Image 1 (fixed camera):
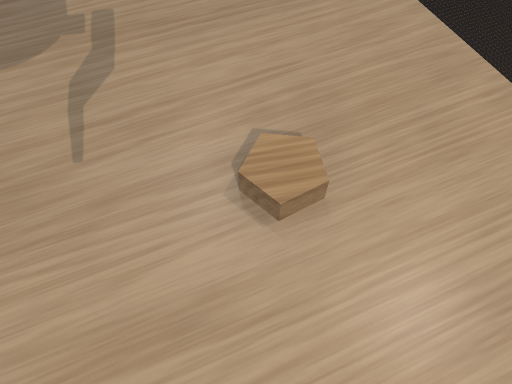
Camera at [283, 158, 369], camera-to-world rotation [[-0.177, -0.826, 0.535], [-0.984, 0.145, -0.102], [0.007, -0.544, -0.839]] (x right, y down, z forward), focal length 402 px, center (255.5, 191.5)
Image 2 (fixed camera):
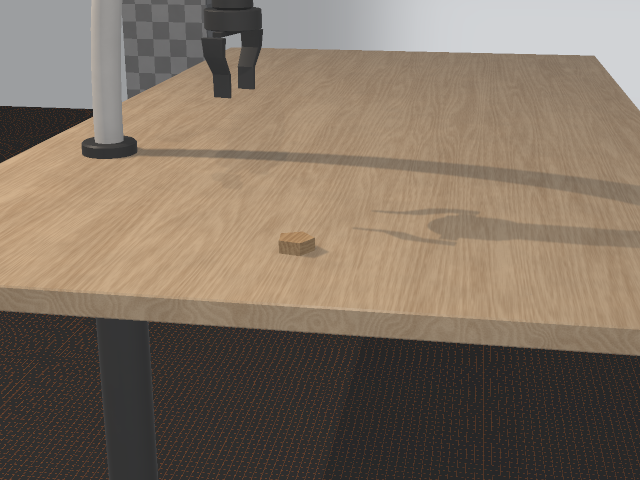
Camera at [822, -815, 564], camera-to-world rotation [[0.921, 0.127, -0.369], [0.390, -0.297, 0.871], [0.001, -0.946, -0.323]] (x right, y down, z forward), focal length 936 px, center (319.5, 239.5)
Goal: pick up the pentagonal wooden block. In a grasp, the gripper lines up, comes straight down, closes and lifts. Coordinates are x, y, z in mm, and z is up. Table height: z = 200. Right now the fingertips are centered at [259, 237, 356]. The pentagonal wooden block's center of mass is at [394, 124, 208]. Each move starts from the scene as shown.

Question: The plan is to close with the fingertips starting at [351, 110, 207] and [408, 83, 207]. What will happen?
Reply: A finger catches its edge, and pushes it aside.

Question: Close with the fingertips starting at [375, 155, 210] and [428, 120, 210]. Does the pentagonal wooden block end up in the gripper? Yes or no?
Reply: Yes

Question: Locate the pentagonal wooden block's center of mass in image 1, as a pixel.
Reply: [283, 173]
